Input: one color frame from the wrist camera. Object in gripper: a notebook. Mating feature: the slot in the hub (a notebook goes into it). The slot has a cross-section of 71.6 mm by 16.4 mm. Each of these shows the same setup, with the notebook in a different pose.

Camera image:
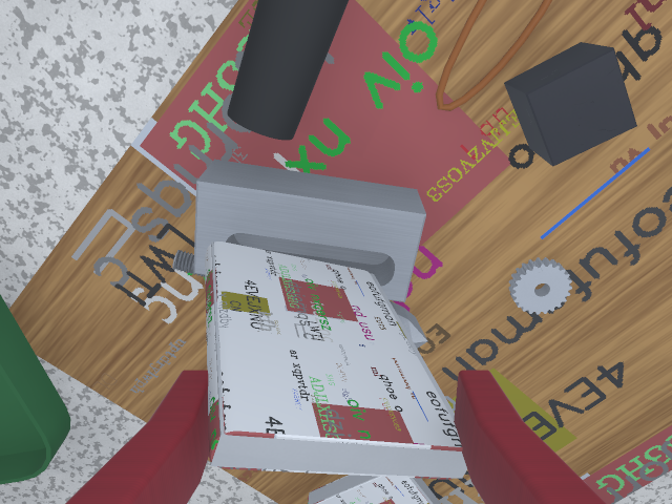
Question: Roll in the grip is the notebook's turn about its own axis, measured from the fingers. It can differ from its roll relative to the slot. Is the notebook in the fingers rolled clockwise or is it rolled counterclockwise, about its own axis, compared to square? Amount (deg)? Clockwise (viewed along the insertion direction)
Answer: clockwise, 20°
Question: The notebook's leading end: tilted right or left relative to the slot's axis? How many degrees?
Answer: left, 14°
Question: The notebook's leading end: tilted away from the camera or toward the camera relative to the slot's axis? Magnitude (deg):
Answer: 0°
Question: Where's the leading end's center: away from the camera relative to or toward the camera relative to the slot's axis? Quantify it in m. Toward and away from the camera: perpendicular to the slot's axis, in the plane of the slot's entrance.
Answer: toward, 0.003 m
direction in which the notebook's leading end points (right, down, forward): [-0.23, -0.46, 0.86]

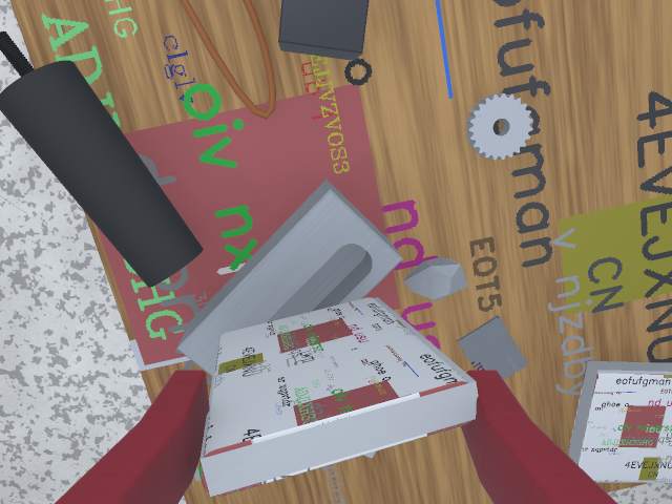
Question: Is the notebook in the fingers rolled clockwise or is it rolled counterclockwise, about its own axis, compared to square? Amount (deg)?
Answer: counterclockwise, 12°
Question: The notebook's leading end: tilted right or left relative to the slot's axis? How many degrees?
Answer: left, 6°
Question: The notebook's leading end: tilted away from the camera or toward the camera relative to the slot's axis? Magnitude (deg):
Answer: away, 7°
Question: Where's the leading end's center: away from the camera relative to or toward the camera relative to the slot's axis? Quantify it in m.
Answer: away, 0.004 m
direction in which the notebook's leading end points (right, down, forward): [-0.18, -0.14, 0.97]

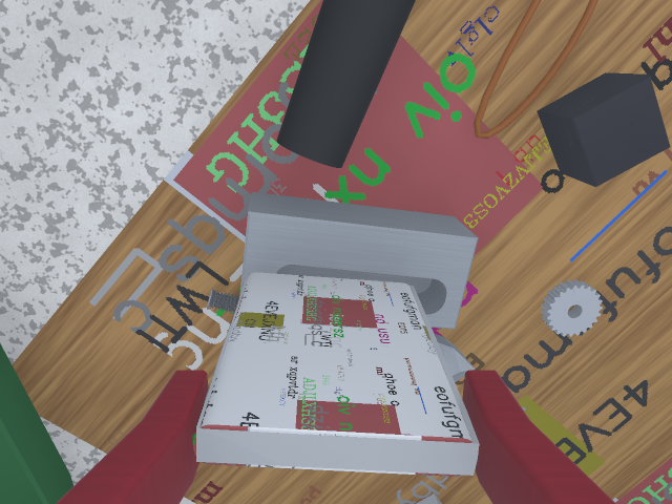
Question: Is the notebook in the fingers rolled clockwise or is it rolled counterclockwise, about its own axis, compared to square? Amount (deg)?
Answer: clockwise, 5°
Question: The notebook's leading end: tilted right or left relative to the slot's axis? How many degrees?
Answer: right, 4°
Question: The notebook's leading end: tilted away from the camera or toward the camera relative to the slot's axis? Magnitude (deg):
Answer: away, 1°
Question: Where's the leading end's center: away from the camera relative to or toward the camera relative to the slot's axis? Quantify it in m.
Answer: toward, 0.005 m
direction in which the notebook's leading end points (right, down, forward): [-0.03, -0.34, 0.94]

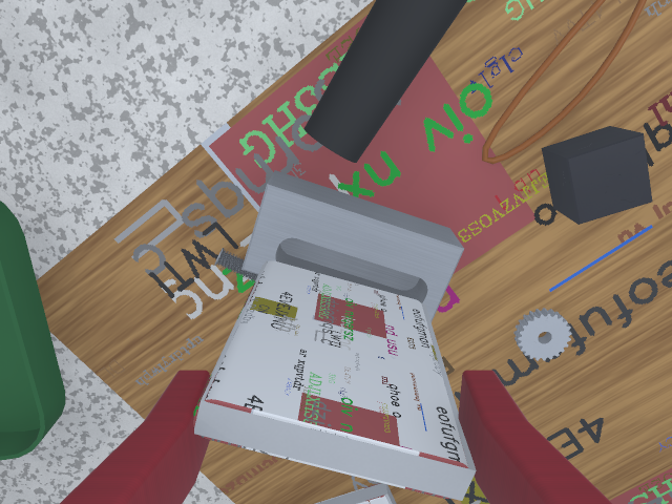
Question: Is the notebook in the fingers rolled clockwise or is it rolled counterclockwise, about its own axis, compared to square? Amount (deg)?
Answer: clockwise, 16°
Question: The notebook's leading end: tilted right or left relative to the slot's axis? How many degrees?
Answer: right, 2°
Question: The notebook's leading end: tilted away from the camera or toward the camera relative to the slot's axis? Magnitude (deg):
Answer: away, 1°
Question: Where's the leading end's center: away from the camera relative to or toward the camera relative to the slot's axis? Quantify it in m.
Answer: toward, 0.004 m
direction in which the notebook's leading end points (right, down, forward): [0.03, -0.33, 0.94]

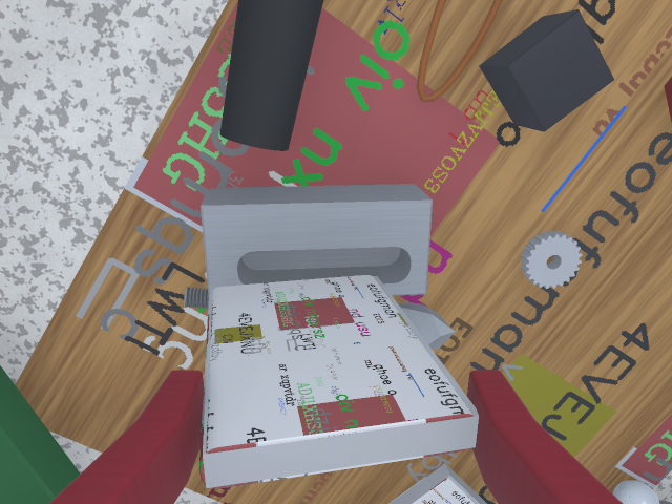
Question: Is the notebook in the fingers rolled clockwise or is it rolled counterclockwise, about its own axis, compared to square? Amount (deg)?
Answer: 0°
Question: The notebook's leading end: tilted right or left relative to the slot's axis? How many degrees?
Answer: left, 6°
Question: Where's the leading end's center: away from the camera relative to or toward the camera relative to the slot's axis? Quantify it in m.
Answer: away, 0.005 m
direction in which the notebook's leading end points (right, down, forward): [-0.20, -0.33, 0.92]

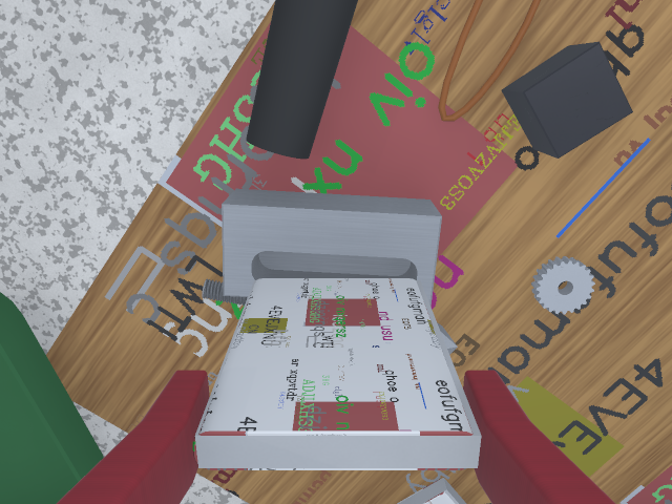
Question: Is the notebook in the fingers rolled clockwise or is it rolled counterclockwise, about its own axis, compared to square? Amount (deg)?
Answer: 0°
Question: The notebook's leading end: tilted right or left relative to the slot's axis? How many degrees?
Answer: left, 1°
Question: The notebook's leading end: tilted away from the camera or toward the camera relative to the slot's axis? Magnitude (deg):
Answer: toward, 1°
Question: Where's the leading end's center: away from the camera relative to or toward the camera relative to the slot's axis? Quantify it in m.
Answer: away, 0.001 m
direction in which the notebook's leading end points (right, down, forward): [0.00, -0.34, 0.94]

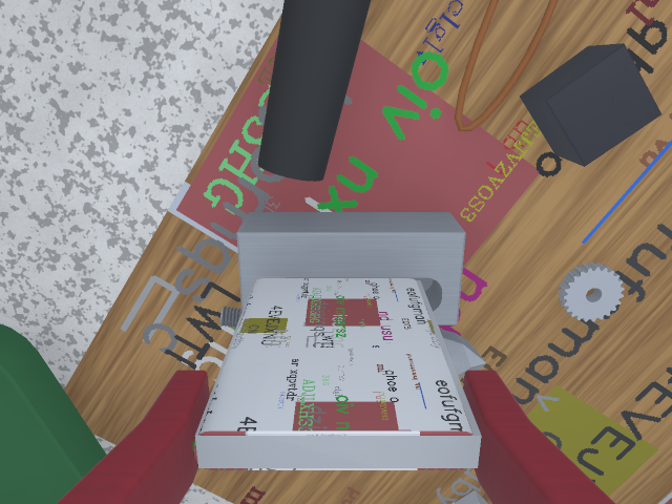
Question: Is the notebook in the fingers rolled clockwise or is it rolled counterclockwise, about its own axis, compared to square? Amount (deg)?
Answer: 0°
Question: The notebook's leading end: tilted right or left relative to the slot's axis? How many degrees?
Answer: 0°
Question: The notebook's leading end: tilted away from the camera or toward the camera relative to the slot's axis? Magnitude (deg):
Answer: 0°
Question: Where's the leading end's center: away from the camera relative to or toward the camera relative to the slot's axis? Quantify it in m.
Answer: toward, 0.006 m
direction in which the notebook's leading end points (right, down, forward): [0.00, -0.34, 0.94]

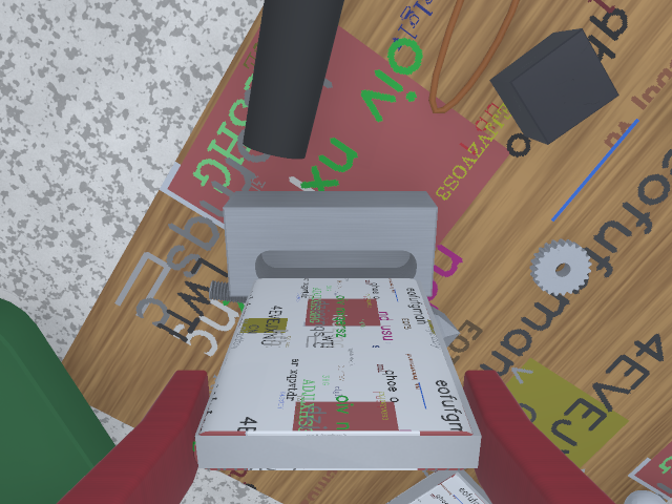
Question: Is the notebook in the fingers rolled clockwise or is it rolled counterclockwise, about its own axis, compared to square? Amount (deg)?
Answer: 0°
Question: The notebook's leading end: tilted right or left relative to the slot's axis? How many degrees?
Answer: 0°
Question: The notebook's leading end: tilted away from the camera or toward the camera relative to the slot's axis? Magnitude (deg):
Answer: 0°
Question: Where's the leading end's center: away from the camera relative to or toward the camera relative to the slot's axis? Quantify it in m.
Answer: 0.000 m
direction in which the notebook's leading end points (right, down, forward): [0.00, -0.34, 0.94]
